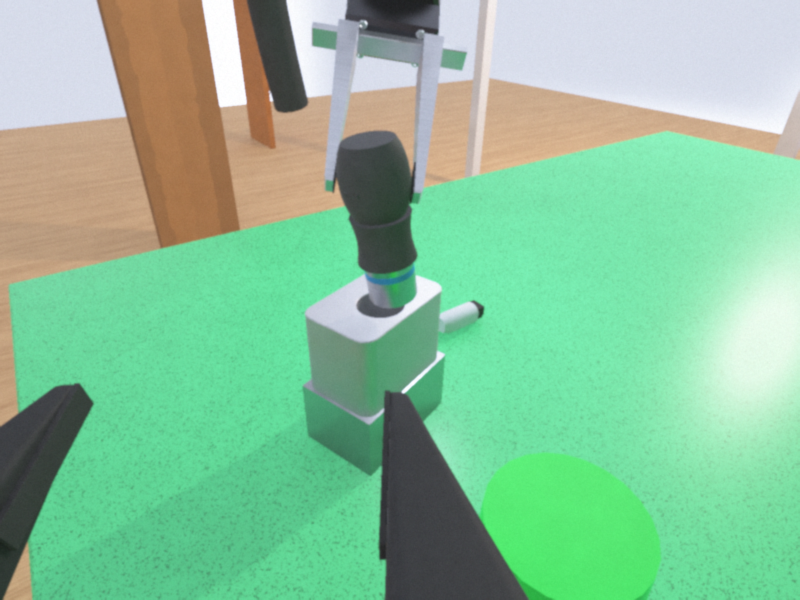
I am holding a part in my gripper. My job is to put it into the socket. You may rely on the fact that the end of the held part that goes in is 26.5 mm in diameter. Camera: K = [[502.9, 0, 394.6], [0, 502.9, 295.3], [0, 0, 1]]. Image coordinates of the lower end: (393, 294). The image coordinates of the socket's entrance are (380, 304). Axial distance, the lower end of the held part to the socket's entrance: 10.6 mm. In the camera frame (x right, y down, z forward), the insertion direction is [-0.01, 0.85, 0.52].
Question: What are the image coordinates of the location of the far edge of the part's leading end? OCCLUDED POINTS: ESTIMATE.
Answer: (393, 282)
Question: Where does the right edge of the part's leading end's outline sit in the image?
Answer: (416, 291)
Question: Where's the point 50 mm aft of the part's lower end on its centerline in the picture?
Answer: (379, 210)
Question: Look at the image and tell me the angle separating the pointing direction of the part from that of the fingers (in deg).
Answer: 67.8°
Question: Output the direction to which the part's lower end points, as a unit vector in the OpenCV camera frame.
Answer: [0.14, 0.82, 0.55]
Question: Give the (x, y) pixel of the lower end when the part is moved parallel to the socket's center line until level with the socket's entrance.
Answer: (393, 311)
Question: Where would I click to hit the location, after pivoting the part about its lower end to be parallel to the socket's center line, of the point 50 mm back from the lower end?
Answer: (394, 208)
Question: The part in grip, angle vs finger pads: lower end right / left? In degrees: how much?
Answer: right, 16.4°
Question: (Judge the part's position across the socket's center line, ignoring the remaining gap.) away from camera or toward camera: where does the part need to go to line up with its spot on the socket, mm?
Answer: away from camera, 7.1 mm
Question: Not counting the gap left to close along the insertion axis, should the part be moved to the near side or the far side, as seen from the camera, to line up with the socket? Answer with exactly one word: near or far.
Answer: far
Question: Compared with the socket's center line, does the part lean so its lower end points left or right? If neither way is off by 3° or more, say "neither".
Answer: right
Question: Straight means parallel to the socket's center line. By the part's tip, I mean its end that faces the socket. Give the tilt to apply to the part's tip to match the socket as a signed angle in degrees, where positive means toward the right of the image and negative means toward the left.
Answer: -8.5°
